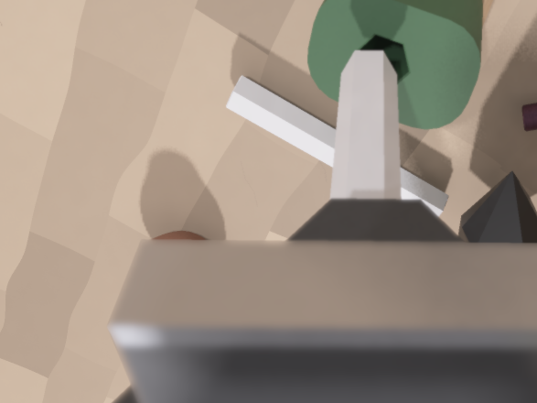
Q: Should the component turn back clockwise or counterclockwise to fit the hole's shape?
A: clockwise
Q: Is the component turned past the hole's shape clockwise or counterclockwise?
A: counterclockwise
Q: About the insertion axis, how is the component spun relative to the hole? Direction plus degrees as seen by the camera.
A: CCW 15°
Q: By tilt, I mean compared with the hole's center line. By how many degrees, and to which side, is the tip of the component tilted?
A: 8° to the left
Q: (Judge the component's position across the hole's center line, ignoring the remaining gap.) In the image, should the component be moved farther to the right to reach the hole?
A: Yes
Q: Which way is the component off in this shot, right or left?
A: It's off to the left.
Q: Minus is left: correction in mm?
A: 2.1 mm
